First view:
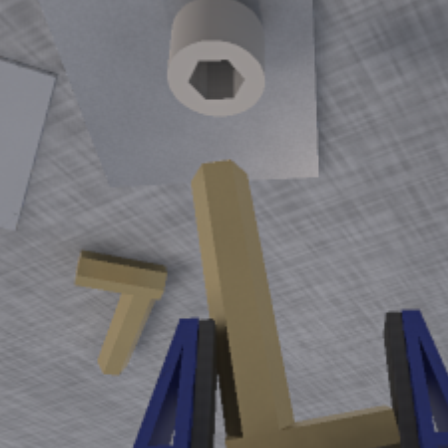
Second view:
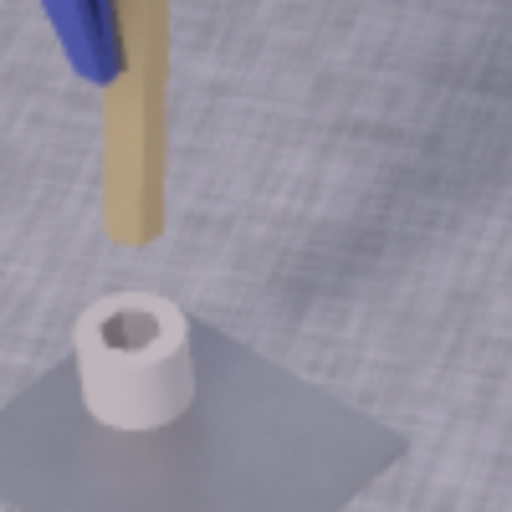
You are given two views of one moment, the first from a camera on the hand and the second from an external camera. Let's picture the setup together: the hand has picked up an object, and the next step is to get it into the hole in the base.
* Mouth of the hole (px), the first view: [216, 80]
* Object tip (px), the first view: [218, 175]
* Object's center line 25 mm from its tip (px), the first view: [238, 295]
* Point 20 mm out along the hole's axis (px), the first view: [212, 158]
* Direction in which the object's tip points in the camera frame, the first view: [-0.21, -0.83, 0.52]
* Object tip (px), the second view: [132, 231]
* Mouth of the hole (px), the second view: [130, 329]
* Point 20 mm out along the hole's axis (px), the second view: [115, 229]
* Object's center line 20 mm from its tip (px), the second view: [134, 116]
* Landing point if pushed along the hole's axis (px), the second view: [147, 336]
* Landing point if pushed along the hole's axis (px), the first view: [222, 93]

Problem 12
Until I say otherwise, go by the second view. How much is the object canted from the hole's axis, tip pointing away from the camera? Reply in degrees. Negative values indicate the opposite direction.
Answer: -4

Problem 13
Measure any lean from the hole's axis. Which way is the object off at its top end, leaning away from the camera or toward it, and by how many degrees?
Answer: Away from the camera, 4°

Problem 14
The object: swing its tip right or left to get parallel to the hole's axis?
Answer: Right

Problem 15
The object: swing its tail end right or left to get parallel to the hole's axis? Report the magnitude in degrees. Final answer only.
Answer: 8° left

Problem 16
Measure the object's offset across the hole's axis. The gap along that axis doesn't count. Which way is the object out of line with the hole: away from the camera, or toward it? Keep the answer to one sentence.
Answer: It is out of line toward the camera.

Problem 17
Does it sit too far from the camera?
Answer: No.
